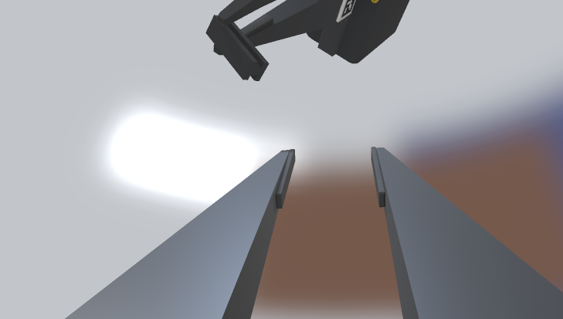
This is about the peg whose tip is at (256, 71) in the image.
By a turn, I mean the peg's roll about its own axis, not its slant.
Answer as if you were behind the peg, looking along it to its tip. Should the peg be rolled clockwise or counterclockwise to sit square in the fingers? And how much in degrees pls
clockwise, 20.4 deg
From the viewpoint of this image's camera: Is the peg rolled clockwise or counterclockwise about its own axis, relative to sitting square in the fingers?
clockwise
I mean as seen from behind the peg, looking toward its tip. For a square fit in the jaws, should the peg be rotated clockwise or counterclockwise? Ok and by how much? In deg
clockwise, 20.4 deg
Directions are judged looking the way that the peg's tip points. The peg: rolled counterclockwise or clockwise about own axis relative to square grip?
counterclockwise
